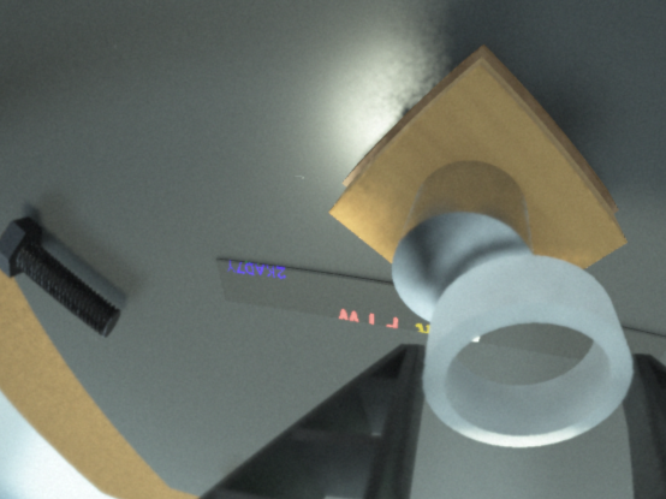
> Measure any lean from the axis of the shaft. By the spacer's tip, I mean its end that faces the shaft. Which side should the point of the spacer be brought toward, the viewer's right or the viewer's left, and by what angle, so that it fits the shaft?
The viewer's right, 2°
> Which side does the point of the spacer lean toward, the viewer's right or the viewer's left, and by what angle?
The viewer's left, 2°
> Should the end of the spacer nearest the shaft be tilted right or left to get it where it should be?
right
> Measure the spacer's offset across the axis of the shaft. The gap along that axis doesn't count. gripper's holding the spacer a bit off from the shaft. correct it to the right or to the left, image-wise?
to the left
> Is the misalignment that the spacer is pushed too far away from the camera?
Yes
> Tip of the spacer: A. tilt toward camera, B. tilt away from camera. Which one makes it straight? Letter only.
A
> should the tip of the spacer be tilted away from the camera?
no
